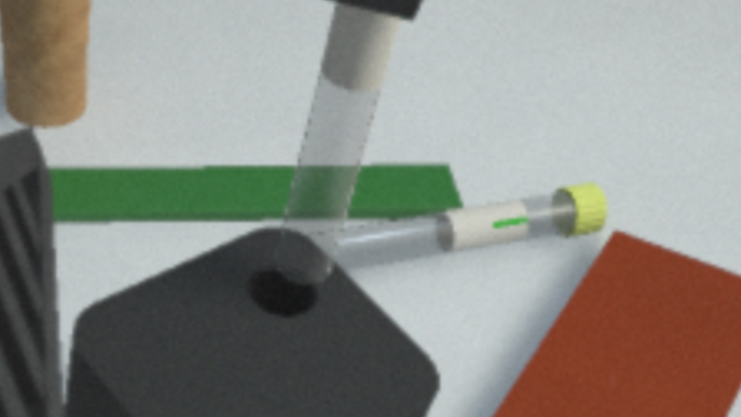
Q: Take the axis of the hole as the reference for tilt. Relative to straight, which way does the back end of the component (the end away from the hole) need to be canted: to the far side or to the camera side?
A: Camera side

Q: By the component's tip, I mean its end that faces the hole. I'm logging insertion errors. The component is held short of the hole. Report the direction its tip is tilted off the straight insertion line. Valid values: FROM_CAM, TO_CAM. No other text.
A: TO_CAM

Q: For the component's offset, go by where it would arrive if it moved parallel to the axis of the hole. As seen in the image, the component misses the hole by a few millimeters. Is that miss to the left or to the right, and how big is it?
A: To the right, 2 mm

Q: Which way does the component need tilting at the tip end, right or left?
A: Left

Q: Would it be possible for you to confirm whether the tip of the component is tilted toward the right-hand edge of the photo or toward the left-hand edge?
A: It is tilted toward the right-hand edge.

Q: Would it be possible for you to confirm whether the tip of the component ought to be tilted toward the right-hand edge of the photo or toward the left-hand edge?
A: It ought to be tilted toward the left-hand edge.
